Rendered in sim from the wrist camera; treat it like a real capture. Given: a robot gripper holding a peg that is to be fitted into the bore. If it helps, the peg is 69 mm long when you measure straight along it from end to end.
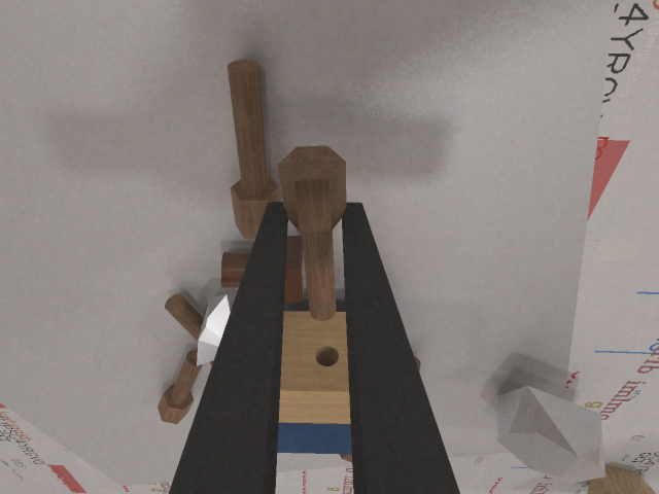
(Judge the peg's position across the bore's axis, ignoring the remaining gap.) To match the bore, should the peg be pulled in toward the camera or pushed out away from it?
Pushed out
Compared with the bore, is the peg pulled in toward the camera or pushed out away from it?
Pulled in
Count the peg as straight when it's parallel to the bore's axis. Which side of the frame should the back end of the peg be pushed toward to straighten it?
Right
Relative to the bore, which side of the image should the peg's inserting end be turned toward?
Left
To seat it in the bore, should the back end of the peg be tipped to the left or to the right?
right
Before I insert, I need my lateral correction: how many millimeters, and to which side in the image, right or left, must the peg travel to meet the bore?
1.6 mm, right
